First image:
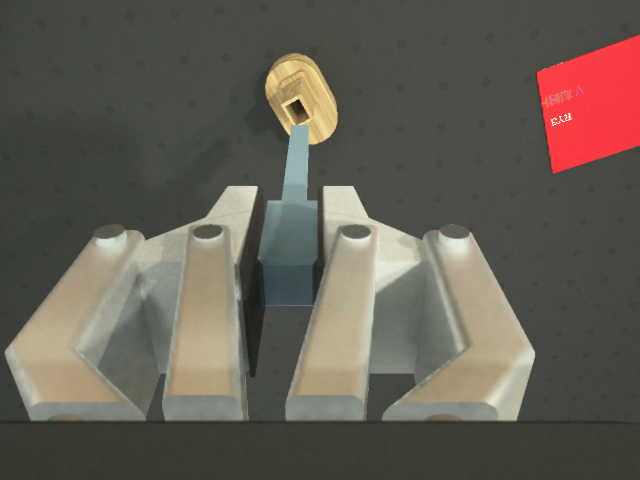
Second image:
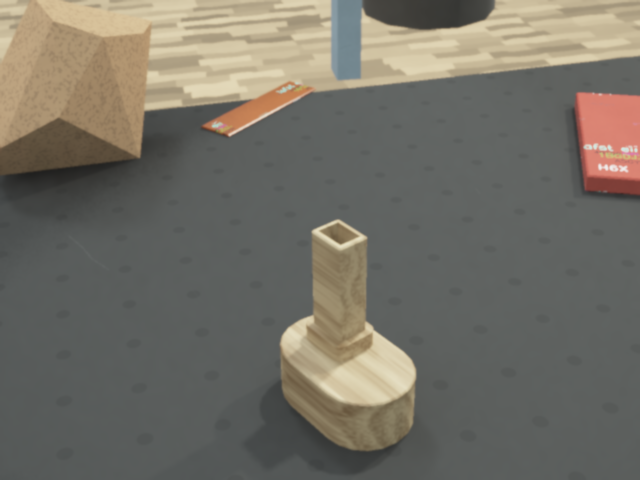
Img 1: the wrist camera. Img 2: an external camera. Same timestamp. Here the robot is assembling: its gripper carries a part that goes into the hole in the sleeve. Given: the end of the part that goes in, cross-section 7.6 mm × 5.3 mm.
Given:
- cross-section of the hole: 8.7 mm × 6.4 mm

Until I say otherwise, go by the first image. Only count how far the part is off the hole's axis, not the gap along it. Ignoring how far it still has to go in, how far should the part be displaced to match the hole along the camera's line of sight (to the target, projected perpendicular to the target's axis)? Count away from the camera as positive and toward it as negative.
+4.7 mm

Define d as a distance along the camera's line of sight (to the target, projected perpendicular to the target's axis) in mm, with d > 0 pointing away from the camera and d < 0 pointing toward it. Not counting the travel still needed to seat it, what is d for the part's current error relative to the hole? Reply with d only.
-4.7

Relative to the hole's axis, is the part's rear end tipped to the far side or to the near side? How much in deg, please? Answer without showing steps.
Near side, 1.2 degrees

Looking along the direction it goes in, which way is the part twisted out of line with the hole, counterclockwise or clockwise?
It's twisted 28.5° clockwise out of line.

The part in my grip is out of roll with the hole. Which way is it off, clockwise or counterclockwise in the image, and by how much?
Clockwise, by 28.5°.

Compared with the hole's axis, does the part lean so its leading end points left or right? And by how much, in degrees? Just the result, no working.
Left, 0.4 degrees
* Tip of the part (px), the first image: [300, 136]
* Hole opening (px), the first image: [297, 112]
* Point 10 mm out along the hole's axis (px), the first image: [296, 120]
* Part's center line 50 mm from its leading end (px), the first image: [294, 207]
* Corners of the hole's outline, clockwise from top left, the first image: [284, 106], [299, 98], [310, 118], [295, 125]
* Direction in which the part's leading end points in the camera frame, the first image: [-0.01, -0.50, 0.87]
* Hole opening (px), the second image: [339, 233]
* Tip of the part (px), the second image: [345, 73]
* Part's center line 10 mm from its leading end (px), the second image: [345, 29]
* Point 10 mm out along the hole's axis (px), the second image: [339, 197]
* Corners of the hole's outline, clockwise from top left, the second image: [317, 230], [337, 222], [360, 236], [340, 245]
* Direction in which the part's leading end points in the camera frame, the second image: [0.01, 0.86, 0.52]
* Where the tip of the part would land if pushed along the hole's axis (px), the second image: [345, 223]
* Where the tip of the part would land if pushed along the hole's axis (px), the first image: [303, 101]

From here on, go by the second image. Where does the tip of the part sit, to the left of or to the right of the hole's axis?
Right

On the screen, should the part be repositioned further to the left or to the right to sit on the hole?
It should be repositioned further to the left.
